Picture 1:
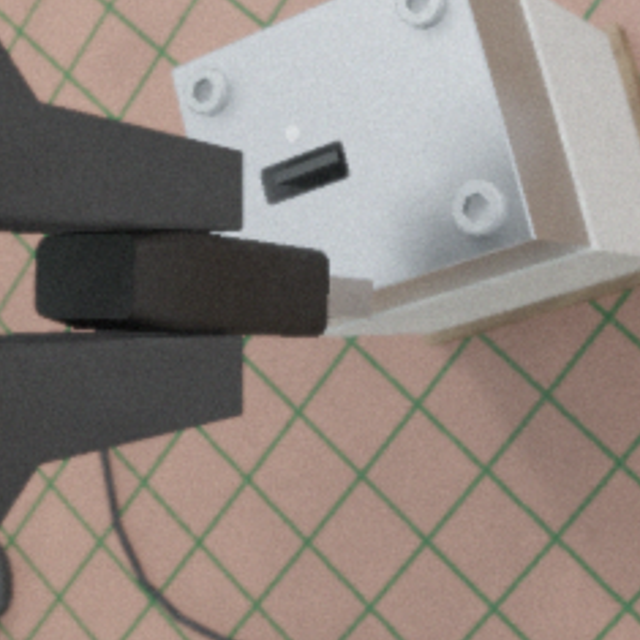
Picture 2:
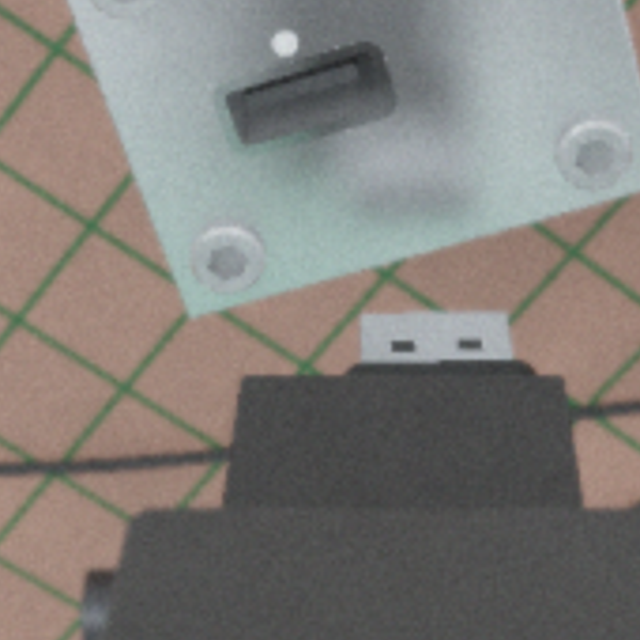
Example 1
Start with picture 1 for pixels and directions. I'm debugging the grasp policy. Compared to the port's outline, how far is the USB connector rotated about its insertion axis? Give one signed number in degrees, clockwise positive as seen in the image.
15.9°
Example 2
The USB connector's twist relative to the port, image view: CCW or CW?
CW
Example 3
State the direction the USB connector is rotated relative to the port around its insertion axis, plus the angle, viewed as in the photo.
clockwise, 15.9°
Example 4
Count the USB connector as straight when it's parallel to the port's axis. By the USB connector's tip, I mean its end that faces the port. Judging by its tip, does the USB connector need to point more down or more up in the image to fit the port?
up
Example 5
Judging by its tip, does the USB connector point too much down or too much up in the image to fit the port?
down
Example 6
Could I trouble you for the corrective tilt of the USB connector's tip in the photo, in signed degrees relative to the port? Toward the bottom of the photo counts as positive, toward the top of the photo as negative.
-1.8°
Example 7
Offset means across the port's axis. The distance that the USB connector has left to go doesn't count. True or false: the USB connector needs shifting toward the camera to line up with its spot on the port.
False
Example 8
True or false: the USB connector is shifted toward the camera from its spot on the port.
True
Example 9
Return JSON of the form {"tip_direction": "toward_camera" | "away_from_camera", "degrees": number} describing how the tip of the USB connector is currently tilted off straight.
{"tip_direction": "toward_camera", "degrees": 2.2}
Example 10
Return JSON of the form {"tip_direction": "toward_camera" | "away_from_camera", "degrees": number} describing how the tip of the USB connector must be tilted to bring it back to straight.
{"tip_direction": "away_from_camera", "degrees": 2.2}
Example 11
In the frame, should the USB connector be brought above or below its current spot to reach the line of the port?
Above
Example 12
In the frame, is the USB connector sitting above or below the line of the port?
Below
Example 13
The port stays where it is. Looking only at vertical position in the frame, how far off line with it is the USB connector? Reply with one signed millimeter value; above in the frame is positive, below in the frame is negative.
-14.8 mm
